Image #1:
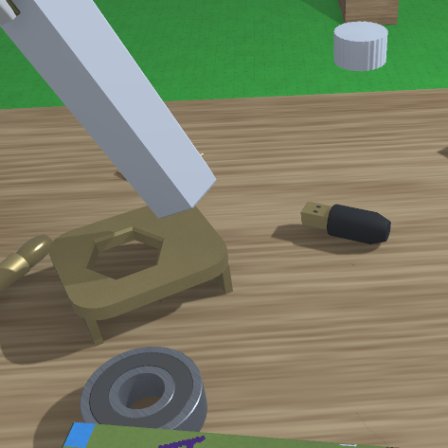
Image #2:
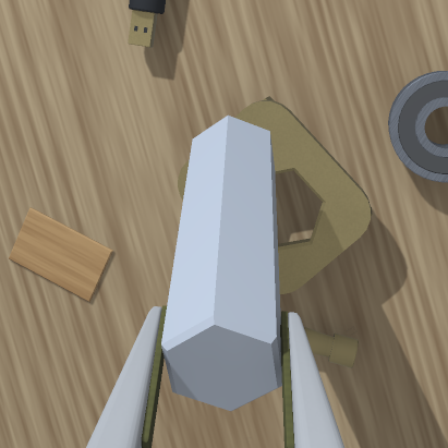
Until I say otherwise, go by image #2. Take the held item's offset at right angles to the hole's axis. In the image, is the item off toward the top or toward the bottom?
Top
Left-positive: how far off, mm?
12.4 mm
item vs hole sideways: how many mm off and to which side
12.4 mm, left
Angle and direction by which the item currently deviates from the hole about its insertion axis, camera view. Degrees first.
22° counterclockwise
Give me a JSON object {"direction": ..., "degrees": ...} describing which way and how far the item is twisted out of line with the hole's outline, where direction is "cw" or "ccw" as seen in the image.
{"direction": "ccw", "degrees": 22}
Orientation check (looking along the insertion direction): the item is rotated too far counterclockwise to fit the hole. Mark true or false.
True
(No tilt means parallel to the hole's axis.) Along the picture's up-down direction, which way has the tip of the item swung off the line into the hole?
Upward
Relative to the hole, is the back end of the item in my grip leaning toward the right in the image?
Yes
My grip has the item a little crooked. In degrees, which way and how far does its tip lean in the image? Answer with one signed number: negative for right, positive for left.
7°
